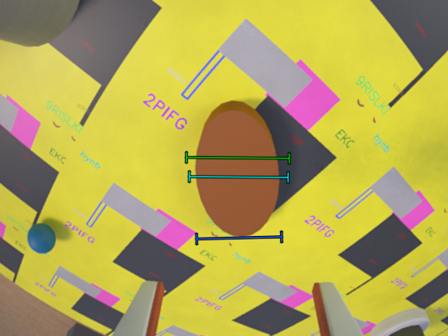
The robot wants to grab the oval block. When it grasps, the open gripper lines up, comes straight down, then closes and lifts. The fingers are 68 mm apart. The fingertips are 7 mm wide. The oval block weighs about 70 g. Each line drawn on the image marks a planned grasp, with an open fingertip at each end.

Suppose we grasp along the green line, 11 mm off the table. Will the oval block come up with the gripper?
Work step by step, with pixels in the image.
Open fingertips: [186, 157] and [289, 158]
Way in: clear.
The fingers overlap it by 7 mm from their tips.
Width at the pads: 52 mm
Once gripped, the pads press on it about 10° from head-on.
Weight: about 70 g
Center of mass: [237, 175], 15 mm horizontally from the middle of where it's gripped
The pads can hold that.
Answer: Yes
